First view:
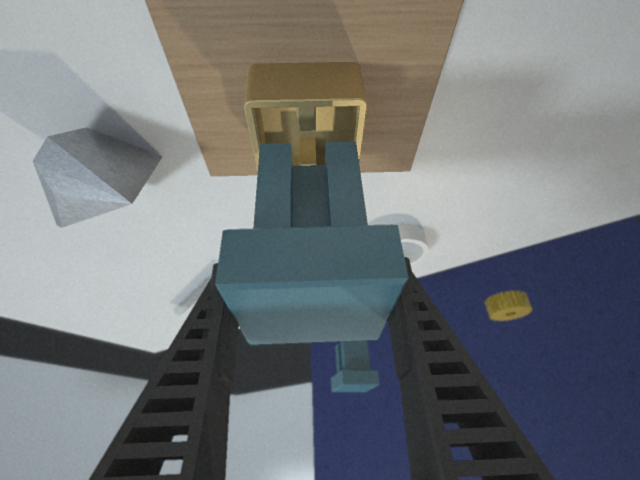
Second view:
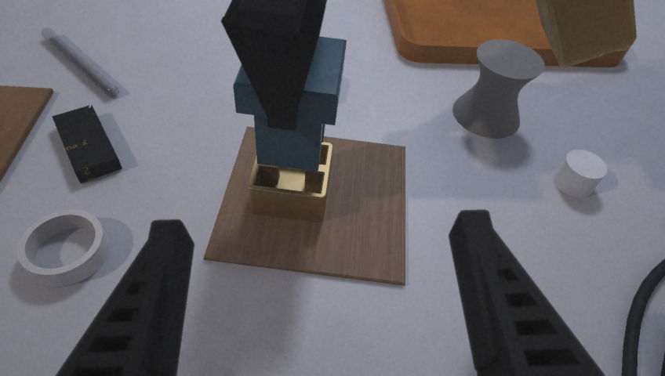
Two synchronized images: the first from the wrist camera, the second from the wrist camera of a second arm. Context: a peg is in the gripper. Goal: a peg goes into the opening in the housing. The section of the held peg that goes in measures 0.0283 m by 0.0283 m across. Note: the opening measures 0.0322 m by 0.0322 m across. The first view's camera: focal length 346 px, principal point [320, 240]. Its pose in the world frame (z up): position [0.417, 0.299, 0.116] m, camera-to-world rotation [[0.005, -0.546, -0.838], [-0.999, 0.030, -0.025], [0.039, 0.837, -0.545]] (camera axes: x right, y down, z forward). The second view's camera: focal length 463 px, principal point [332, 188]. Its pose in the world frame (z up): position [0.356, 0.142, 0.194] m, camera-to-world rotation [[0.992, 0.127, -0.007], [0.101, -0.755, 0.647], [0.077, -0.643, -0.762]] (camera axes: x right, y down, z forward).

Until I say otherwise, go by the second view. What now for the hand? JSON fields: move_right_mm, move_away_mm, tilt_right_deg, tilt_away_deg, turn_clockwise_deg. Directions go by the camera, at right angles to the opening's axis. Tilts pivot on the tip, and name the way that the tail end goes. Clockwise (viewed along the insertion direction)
{"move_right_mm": 0.1, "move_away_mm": 0.3, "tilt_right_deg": 0, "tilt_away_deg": 0, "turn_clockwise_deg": 0}
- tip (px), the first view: [309, 176]
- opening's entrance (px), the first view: [307, 148]
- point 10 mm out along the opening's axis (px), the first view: [308, 169]
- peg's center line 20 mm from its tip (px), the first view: [310, 226]
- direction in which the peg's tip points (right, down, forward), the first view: [-0.04, -0.84, 0.55]
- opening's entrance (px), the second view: [292, 164]
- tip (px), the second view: [292, 146]
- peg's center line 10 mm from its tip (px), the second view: [292, 130]
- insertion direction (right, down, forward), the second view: [-0.08, 0.64, 0.76]
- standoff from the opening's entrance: 13.2 mm
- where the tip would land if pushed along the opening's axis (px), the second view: [292, 164]
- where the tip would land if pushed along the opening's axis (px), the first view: [308, 148]
